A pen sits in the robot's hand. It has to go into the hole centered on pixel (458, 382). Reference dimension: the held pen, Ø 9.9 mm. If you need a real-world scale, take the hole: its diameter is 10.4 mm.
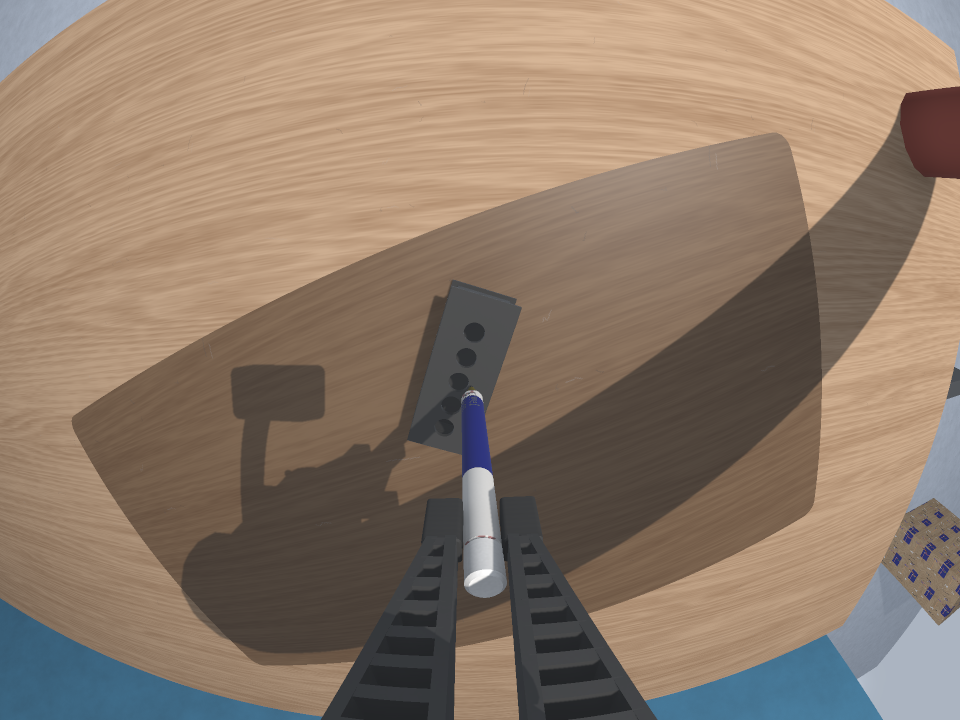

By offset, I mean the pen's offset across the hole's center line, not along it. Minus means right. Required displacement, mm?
6.4 mm
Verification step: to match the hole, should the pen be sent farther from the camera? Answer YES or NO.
NO
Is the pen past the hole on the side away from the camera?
Yes
